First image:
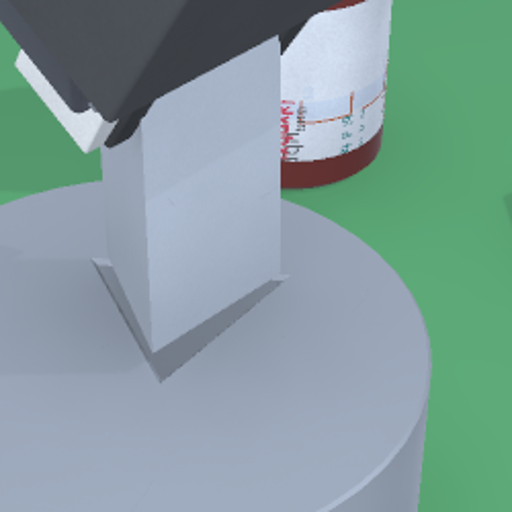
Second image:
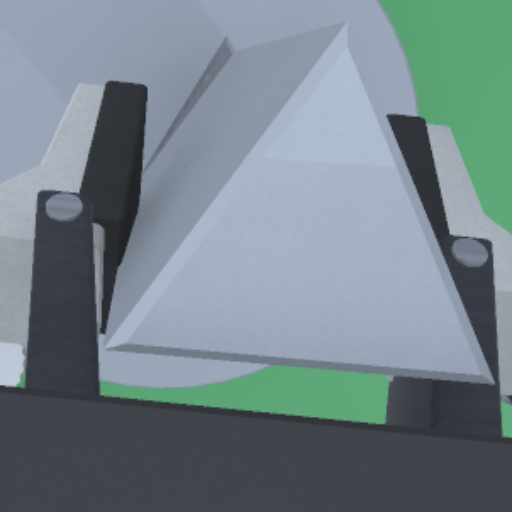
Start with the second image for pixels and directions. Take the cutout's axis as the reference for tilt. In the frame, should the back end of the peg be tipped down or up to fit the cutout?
down
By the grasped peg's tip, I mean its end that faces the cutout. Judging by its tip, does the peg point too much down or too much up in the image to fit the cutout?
down
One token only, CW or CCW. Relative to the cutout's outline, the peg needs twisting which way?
CCW
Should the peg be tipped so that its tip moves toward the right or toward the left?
Its tip should move toward the right.
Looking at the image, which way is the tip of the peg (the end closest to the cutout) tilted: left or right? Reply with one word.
left
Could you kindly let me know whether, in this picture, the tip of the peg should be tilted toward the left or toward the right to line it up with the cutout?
The tip should be tilted toward the right.
